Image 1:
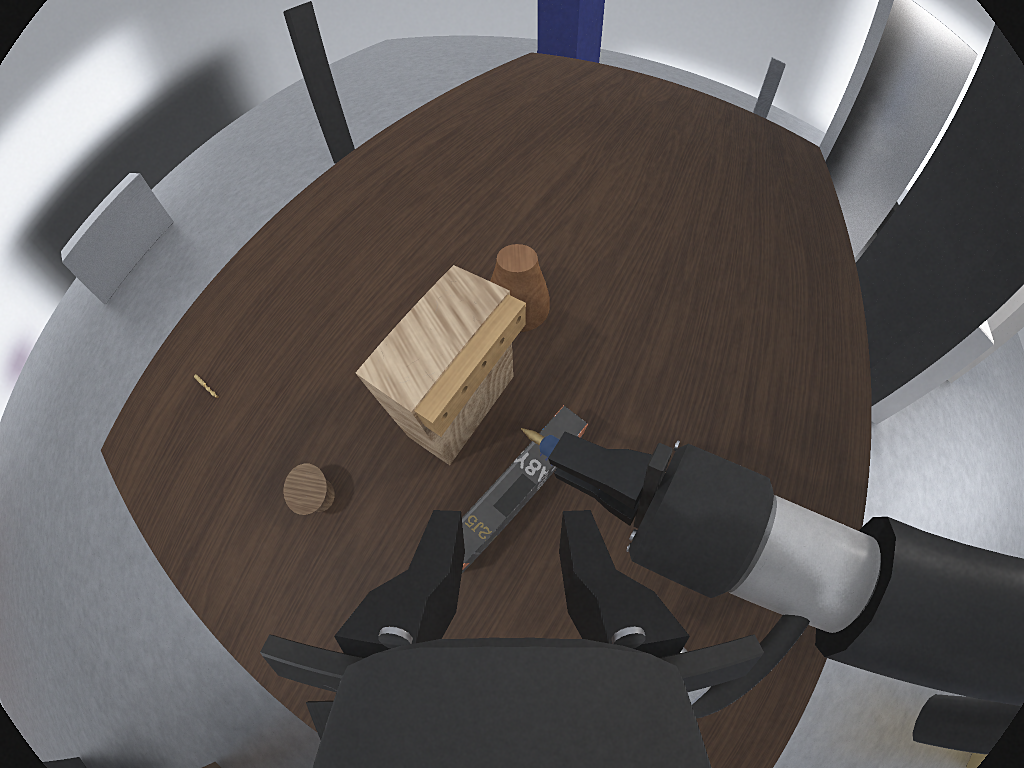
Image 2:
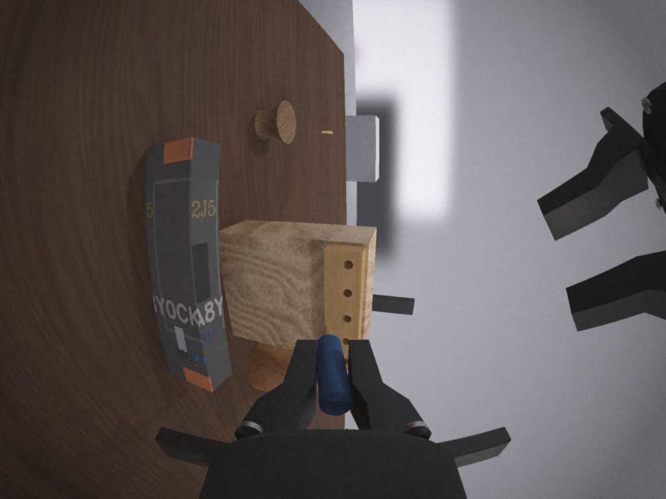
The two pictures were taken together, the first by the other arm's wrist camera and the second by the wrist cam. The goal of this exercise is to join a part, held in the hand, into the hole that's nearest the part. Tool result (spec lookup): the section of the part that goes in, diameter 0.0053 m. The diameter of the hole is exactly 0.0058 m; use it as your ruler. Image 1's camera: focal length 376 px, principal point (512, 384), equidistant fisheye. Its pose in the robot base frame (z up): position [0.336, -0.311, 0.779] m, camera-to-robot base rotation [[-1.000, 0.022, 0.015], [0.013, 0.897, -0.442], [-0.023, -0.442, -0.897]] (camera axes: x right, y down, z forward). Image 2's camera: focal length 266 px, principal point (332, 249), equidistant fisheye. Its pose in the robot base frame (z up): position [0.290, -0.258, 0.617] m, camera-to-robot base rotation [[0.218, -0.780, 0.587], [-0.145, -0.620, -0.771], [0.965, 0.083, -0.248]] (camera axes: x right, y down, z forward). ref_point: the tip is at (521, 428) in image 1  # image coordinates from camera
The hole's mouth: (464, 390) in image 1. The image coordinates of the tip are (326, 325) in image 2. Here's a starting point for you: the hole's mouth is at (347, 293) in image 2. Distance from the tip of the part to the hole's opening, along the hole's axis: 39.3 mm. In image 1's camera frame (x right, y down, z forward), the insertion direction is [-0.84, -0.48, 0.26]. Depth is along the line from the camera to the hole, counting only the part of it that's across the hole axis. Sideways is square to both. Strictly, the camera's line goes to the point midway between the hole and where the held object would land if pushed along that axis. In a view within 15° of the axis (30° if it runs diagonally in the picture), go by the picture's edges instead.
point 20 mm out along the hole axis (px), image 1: (493, 407)
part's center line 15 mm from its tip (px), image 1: (542, 441)
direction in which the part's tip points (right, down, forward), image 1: [-0.71, -0.39, 0.58]
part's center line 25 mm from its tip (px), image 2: (329, 353)
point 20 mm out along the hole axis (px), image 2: (340, 309)
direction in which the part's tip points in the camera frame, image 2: [-0.08, -0.21, 0.98]
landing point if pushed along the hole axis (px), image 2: (344, 290)
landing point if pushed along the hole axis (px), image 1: (463, 393)
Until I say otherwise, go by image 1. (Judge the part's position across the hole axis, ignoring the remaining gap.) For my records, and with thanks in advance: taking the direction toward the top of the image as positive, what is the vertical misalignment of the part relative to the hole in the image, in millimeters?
-2.0 mm
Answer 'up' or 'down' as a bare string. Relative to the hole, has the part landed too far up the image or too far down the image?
down
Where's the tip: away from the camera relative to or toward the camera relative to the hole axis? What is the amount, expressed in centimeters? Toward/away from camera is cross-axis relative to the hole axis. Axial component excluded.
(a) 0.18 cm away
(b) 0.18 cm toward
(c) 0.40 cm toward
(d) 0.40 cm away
a
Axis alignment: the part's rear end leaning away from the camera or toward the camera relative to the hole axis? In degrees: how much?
21° toward
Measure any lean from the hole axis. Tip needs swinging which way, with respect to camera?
Toward the camera.
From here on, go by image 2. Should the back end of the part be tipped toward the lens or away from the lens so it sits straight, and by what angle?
Away from the lens, 14°
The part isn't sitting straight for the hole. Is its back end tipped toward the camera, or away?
Toward
